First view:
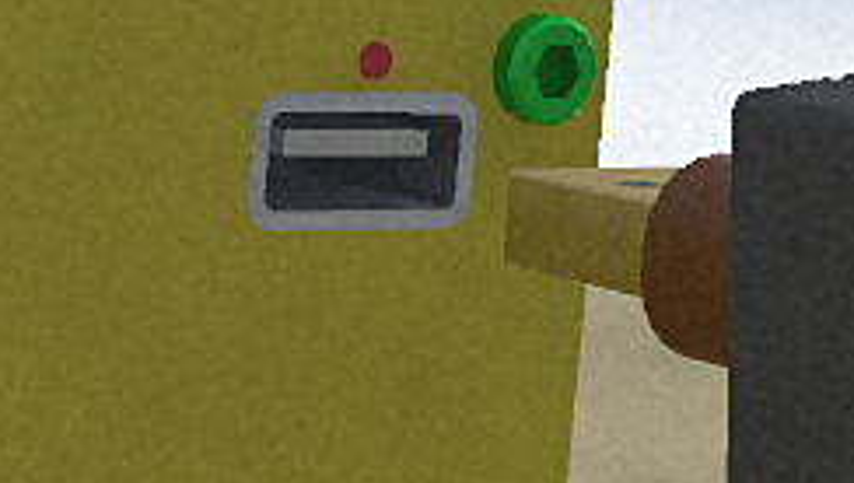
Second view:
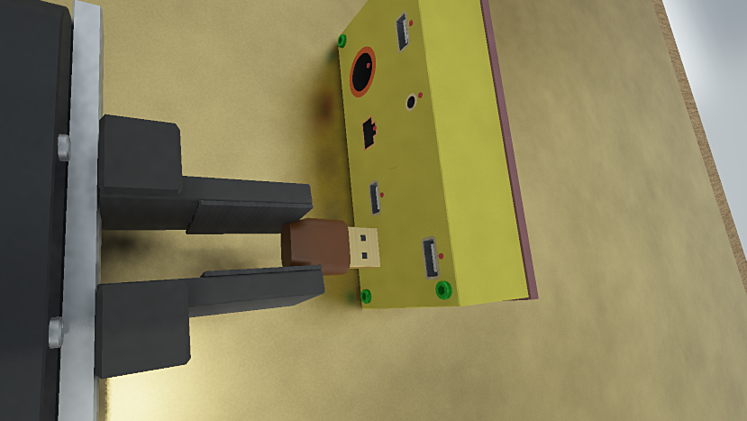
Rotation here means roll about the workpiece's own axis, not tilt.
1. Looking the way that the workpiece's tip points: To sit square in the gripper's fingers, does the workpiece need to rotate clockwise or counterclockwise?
counterclockwise

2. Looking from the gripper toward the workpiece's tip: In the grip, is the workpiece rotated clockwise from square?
yes
